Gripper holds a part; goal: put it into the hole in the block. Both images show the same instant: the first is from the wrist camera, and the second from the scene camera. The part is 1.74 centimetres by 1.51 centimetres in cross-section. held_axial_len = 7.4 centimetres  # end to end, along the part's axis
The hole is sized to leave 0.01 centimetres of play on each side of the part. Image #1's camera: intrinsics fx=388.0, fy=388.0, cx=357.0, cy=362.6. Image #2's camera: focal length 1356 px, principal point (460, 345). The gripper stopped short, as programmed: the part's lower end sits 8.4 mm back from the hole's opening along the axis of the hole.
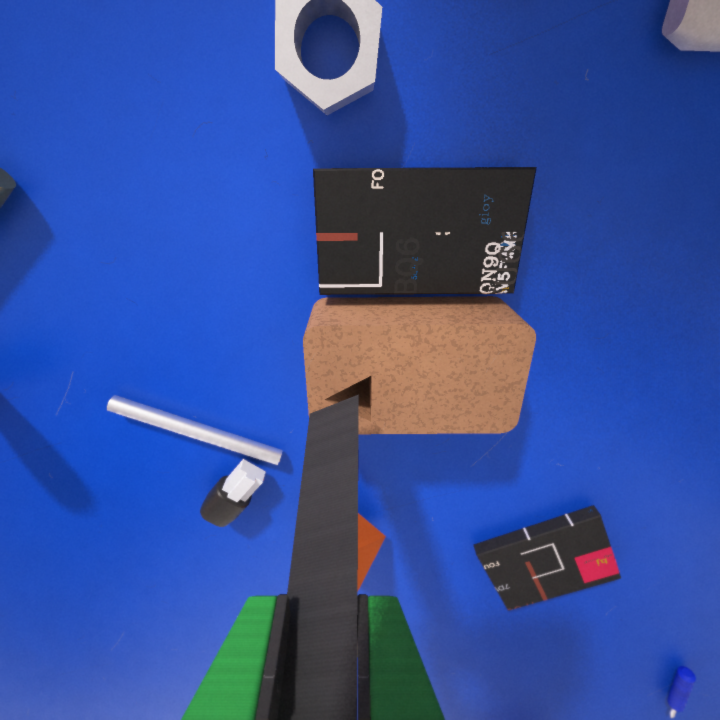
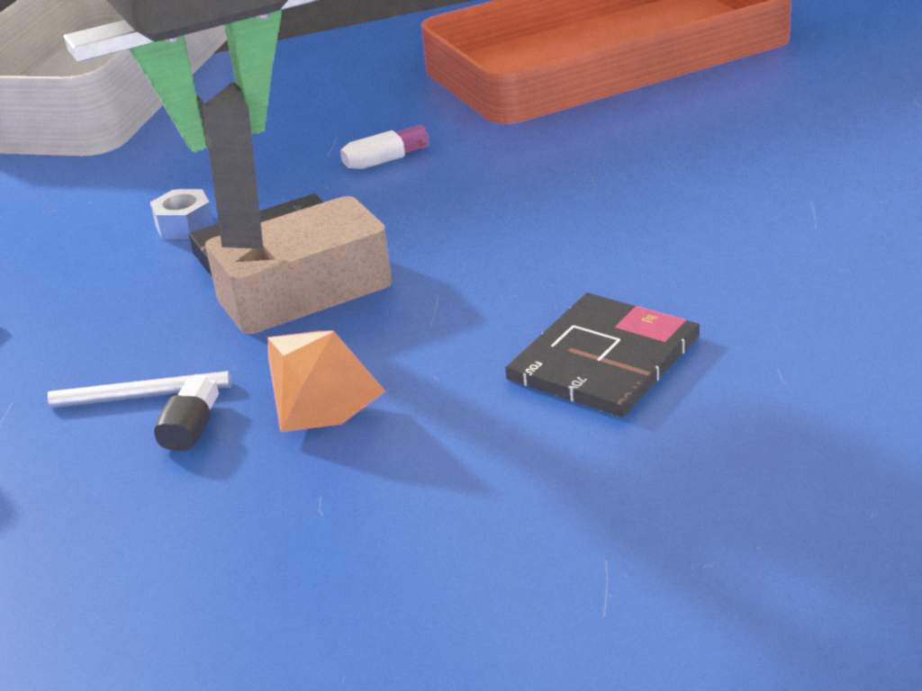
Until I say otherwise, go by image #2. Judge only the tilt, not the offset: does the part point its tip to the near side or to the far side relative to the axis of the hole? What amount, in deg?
far side, 15.2°
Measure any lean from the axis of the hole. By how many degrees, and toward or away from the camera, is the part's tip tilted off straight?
15.2 degrees, away from the camera.
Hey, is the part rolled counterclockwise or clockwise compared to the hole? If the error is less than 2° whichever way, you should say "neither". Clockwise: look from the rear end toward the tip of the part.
neither
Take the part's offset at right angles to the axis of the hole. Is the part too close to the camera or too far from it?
Too close
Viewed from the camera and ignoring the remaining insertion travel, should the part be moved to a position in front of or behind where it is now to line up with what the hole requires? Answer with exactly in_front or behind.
behind
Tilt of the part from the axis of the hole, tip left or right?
left
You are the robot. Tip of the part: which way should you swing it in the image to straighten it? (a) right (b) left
a
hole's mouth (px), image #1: (355, 399)
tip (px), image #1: (342, 413)
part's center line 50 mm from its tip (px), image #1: (333, 594)
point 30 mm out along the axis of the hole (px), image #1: (355, 461)
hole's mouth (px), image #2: (257, 254)
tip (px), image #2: (244, 240)
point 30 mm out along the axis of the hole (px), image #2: (244, 191)
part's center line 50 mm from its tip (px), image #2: (233, 146)
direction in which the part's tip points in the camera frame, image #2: [-0.03, 0.67, 0.74]
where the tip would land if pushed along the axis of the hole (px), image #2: (248, 257)
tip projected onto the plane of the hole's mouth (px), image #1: (343, 399)
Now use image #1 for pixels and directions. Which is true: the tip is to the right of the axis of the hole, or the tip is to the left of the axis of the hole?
left
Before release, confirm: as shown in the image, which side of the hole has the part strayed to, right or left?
Left
